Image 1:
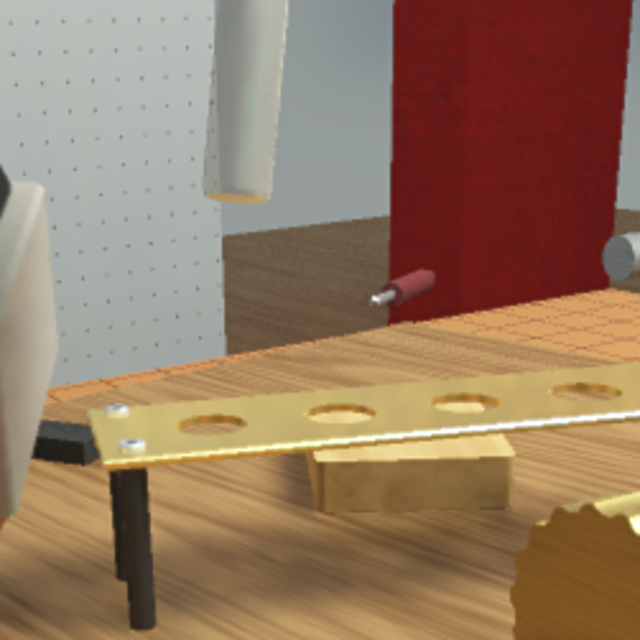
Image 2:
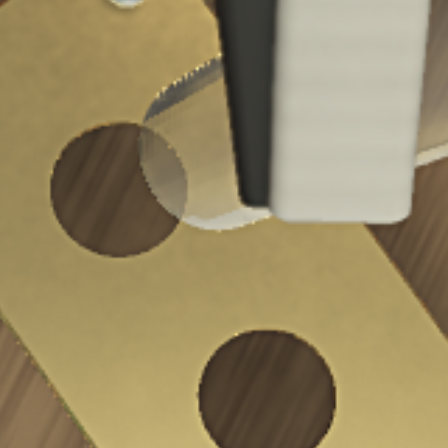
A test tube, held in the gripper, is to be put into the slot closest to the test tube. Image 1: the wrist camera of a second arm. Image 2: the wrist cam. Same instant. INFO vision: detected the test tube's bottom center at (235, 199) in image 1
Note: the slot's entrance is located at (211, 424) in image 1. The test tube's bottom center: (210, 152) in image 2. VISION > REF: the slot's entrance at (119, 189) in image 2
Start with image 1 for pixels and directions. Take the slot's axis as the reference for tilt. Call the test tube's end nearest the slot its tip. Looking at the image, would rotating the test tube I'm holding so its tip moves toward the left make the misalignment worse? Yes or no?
Yes
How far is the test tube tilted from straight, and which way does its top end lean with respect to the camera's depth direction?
14 degrees, top end away from the camera
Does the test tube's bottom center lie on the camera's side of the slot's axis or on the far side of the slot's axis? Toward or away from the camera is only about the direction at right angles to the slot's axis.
far side
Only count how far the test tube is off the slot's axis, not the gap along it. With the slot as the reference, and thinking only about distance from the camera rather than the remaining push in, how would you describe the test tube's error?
Further from the camera than the target
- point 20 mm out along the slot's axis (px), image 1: (207, 317)
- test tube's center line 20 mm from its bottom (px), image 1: (246, 80)
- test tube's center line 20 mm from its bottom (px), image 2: (314, 104)
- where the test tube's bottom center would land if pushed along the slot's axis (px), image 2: (178, 227)
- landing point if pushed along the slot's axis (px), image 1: (242, 418)
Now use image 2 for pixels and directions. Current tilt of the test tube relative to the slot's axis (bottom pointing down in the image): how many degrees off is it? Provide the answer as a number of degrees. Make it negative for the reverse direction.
-1
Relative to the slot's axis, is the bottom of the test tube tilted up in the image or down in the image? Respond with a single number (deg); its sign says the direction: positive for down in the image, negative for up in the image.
-1
